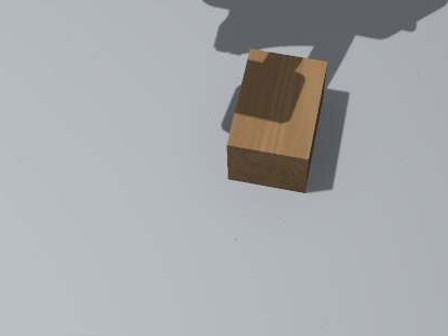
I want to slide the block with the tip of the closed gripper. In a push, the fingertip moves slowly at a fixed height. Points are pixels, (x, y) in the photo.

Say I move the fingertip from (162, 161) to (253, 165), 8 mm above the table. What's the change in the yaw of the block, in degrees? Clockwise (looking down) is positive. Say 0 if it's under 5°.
-23
